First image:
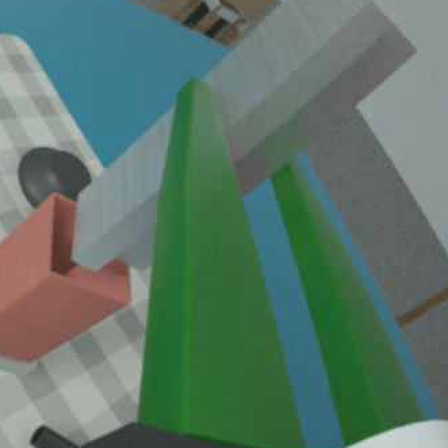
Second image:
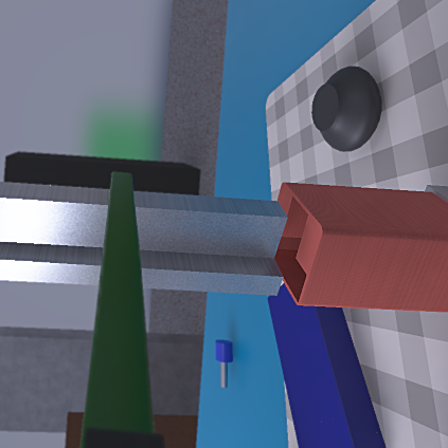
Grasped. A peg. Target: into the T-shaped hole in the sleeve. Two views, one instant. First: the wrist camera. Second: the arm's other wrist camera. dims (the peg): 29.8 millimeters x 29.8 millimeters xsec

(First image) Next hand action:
Twist the peg 5 degrees anticlockwise, as seen from its tail end. Shift the peg 3 mm toward the top of the picture. Then slide it straight in.

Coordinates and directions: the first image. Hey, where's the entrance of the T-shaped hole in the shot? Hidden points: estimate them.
[91, 247]

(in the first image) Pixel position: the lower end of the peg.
[109, 243]

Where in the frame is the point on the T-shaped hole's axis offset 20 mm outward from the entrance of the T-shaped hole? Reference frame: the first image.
[126, 220]

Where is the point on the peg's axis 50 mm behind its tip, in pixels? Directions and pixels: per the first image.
[210, 161]

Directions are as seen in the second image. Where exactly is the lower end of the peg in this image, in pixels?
[273, 239]

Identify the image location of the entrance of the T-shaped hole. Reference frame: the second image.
[290, 240]

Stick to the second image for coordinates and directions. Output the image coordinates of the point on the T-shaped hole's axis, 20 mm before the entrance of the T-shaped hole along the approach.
[242, 237]

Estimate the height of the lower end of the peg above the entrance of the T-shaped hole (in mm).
9 mm

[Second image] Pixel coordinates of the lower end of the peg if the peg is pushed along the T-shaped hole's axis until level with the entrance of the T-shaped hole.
[293, 240]

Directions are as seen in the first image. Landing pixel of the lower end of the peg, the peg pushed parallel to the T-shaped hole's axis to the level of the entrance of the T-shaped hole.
[94, 255]
